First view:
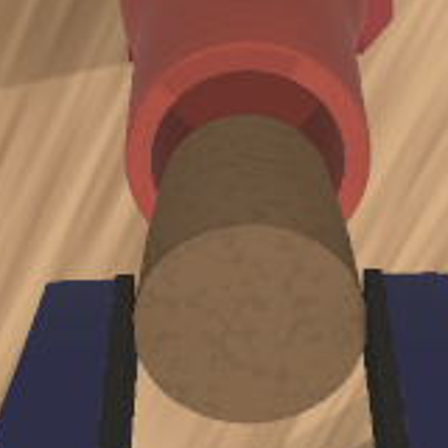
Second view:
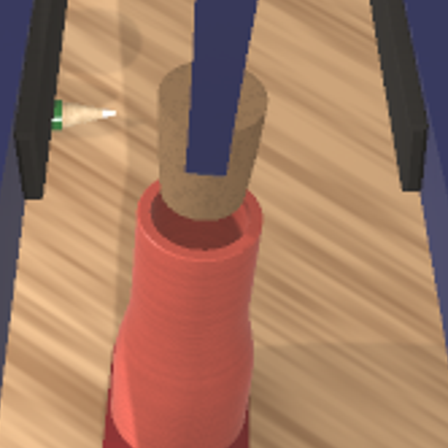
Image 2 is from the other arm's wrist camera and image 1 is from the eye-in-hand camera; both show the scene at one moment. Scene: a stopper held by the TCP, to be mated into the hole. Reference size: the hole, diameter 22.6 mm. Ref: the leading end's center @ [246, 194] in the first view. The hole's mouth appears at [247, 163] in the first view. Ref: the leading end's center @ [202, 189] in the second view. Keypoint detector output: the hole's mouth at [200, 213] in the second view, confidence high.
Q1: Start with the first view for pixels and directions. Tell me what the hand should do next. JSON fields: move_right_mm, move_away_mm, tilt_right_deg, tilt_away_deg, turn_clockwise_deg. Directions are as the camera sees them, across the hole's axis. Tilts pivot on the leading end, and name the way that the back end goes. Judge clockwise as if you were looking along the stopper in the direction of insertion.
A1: {"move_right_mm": 0.3, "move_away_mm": 0.0, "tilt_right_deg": 0, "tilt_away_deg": 0, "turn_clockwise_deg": 0}
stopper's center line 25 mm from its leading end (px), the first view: [249, 314]
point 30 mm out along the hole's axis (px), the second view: [211, 114]
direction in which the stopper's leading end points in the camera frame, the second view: [-0.09, 0.74, 0.67]
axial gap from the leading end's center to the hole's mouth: 7.3 mm
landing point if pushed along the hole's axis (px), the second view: [200, 212]
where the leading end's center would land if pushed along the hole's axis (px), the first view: [245, 163]

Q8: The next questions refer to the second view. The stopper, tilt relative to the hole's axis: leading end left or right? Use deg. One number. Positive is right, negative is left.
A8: 0
